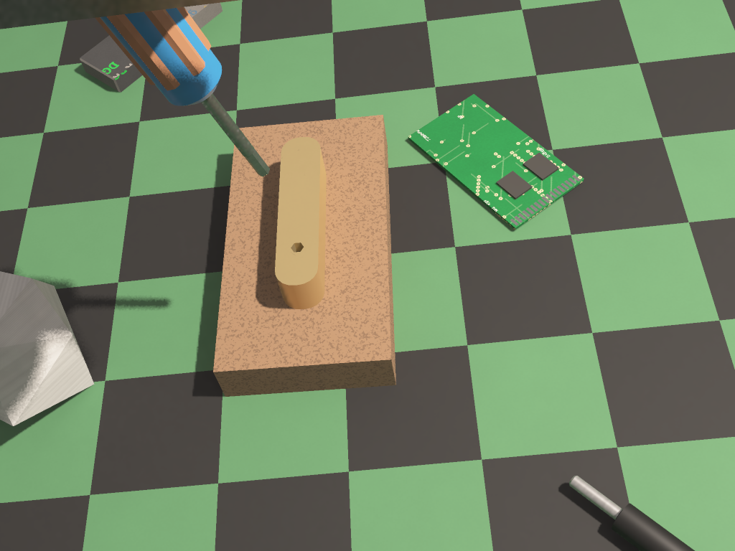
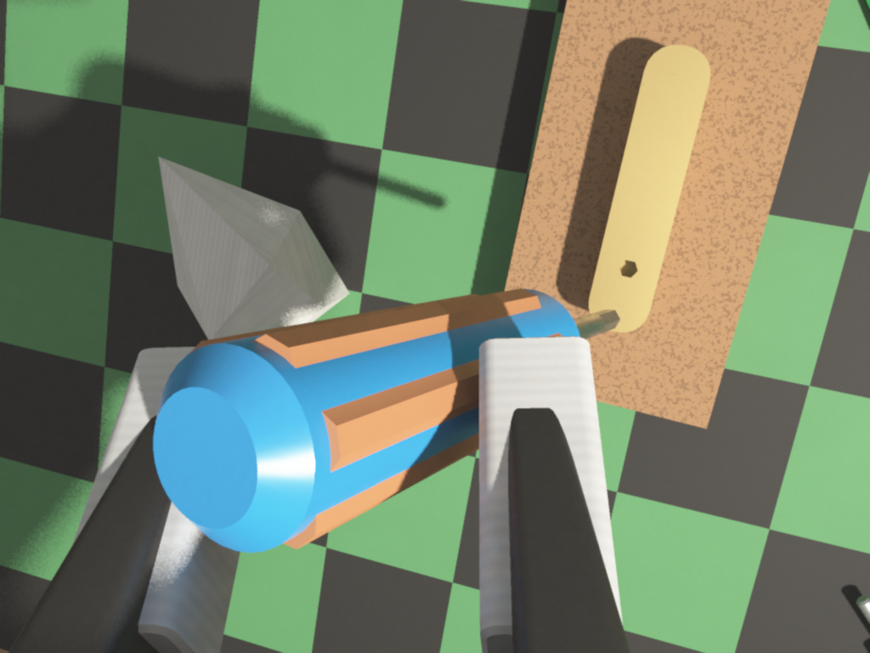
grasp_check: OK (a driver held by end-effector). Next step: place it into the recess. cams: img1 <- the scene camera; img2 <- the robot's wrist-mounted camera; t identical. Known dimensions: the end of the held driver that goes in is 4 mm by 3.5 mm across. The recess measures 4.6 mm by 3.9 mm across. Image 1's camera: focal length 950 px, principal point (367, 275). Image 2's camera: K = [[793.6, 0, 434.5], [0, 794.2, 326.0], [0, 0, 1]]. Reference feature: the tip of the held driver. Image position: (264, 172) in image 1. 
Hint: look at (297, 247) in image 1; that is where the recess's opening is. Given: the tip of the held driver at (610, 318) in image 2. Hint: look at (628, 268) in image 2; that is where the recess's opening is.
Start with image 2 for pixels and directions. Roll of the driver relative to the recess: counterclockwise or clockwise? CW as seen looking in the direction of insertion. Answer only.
counterclockwise
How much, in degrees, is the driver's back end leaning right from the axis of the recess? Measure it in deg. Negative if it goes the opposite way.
-16
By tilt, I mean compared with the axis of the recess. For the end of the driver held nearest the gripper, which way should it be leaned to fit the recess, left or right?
right
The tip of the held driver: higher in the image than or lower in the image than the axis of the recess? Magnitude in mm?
4.3 mm lower
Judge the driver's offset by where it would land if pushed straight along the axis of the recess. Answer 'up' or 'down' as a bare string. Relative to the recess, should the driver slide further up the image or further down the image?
up
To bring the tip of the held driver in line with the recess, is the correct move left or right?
right
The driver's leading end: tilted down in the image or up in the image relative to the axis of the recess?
down
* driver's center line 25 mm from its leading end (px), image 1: (222, 118)
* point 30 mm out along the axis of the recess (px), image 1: (280, 190)
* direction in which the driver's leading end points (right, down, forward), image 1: [0.39, 0.53, 0.75]
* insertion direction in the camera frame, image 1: [0.11, 0.58, 0.81]
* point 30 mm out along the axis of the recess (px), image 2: (627, 286)
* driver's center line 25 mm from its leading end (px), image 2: (562, 335)
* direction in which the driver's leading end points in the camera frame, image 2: [0.50, -0.11, 0.86]
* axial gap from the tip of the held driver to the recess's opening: 44.3 mm
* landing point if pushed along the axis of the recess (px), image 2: (615, 286)
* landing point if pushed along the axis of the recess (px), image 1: (290, 259)
